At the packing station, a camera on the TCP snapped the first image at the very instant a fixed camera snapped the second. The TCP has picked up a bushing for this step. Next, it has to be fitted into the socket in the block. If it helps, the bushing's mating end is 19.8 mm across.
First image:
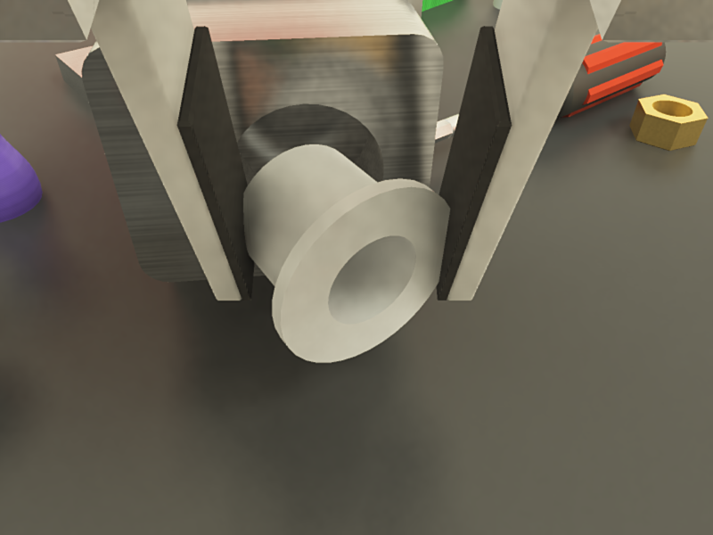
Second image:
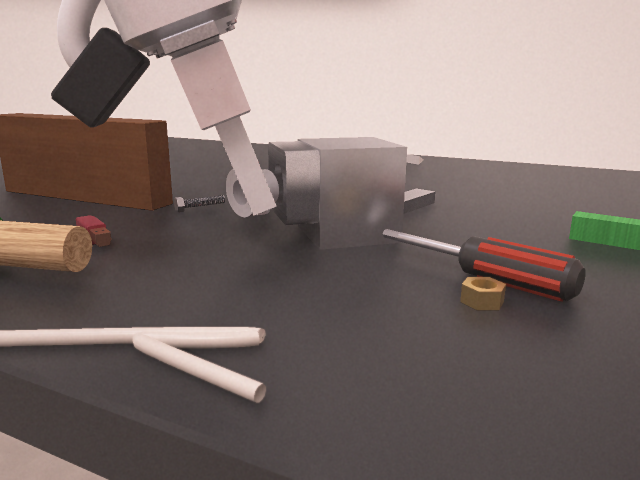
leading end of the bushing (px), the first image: [298, 207]
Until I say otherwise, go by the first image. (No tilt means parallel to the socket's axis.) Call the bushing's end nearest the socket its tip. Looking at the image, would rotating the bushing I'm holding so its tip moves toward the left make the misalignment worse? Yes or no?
Yes
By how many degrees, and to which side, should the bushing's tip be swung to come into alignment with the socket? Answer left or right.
28 degrees, right
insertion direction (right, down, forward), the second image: [0.96, -0.08, 0.27]
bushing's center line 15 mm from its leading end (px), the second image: [245, 191]
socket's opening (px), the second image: [278, 184]
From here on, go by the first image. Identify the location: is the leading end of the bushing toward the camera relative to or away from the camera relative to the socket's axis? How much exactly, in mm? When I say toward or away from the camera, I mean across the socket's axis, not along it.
away, 1 mm
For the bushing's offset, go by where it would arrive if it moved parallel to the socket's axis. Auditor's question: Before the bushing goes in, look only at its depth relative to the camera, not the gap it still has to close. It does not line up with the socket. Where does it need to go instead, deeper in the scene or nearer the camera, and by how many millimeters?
Nearer the camera, 1 mm
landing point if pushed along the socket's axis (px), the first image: [296, 185]
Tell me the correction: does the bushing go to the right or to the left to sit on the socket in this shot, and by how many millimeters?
To the right, 2 millimeters
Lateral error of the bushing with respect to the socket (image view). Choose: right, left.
Left
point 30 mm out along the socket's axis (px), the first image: [324, 319]
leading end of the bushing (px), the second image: [267, 186]
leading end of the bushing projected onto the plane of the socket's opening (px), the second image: [278, 186]
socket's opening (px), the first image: [307, 177]
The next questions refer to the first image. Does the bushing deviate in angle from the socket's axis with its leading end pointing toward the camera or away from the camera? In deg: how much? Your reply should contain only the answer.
toward, 3 deg
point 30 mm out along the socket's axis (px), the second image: [224, 187]
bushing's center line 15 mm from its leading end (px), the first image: [357, 265]
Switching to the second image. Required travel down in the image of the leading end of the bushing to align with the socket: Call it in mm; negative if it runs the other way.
-1
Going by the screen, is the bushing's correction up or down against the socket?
The correction is up on the screen.
